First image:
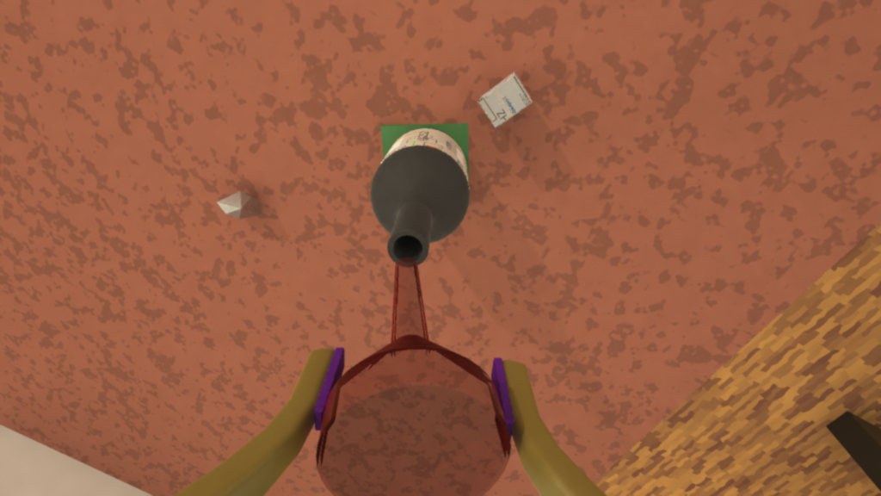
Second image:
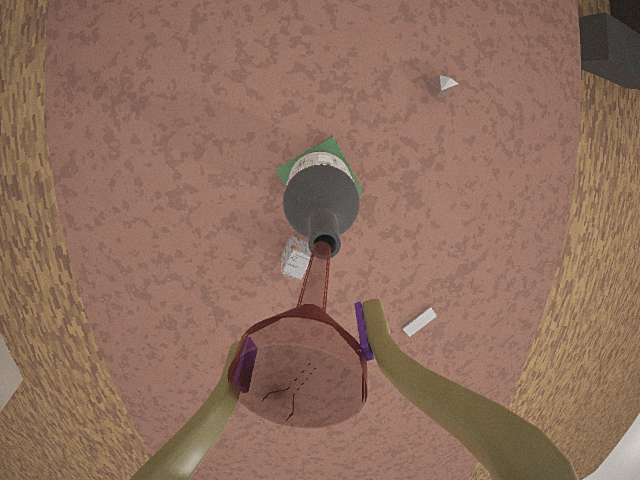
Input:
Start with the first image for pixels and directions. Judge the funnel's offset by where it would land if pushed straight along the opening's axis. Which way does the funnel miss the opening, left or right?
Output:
right
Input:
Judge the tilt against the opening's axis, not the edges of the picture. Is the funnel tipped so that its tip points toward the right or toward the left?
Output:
Its tip points toward the left.
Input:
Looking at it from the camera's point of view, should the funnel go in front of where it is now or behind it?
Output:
front
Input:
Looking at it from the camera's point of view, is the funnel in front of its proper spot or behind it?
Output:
behind
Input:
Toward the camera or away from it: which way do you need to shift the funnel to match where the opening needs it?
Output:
Toward
